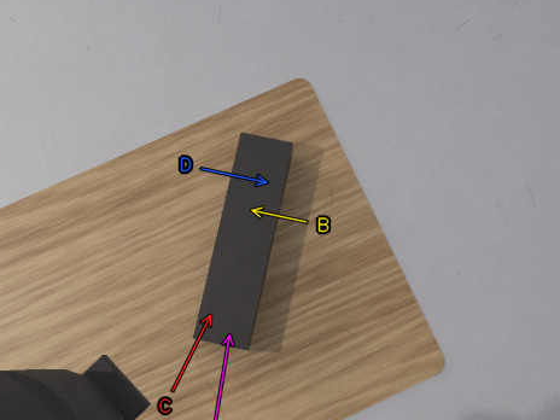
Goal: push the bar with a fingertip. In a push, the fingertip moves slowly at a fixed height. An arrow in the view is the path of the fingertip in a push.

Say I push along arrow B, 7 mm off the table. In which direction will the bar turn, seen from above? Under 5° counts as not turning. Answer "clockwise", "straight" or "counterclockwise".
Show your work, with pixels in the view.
The push goes from (306, 221) to (252, 210).
In the view, it goes mostly left.
The center of mass is at (245, 241).
The push's line passes above the center of mass.
Pushing left, above the center of mass, turns it counterclockwise.
Answer: counterclockwise
